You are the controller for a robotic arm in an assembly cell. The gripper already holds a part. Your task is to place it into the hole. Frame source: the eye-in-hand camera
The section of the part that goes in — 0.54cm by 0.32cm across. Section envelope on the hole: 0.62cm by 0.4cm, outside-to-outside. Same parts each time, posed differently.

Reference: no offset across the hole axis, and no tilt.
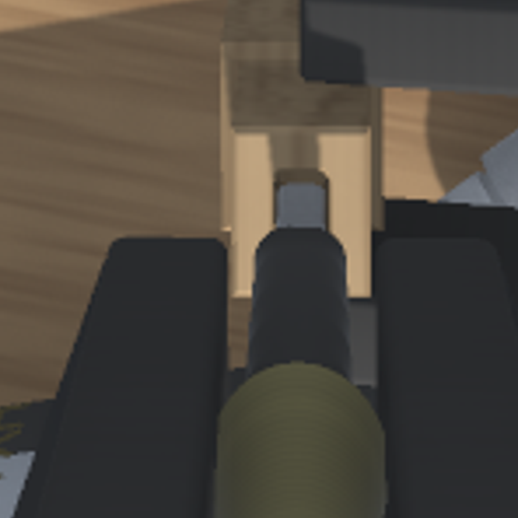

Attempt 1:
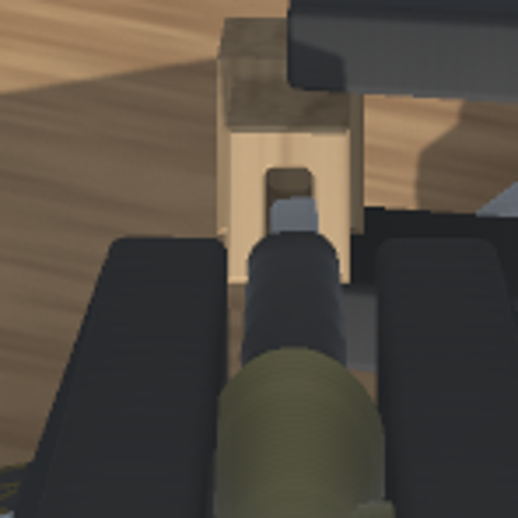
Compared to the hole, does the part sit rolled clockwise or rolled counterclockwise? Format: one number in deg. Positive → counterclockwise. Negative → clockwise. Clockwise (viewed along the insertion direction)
4.6
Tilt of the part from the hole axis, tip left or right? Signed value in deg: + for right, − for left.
-0.4
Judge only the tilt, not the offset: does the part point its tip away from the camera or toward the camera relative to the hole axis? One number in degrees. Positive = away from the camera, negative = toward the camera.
0.2
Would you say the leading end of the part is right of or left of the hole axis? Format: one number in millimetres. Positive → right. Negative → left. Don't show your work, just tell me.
0.7
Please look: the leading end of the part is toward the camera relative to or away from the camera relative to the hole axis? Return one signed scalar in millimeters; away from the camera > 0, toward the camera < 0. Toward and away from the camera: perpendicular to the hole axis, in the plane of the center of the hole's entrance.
-3.7
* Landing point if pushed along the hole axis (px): (298, 159)

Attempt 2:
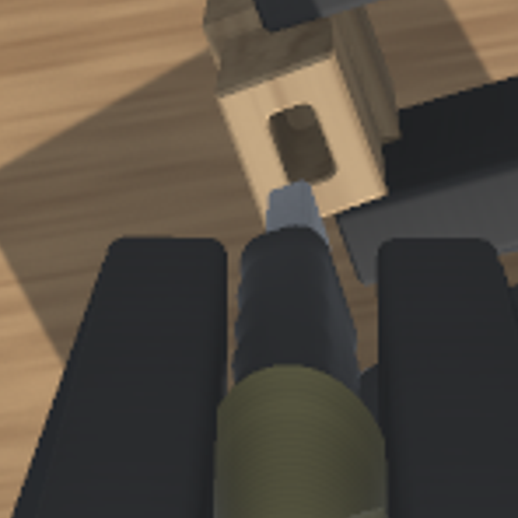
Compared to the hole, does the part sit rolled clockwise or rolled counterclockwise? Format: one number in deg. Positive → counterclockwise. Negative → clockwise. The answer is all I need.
-2.4
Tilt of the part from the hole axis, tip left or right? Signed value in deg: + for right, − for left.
-0.3
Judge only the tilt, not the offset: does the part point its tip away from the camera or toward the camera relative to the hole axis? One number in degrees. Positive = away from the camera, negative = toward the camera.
-0.2
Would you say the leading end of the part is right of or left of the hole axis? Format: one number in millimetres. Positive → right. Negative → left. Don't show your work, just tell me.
-0.1
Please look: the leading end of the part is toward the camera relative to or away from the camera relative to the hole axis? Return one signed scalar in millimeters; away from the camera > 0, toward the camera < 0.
-0.3
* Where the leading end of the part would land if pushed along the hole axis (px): (299, 142)
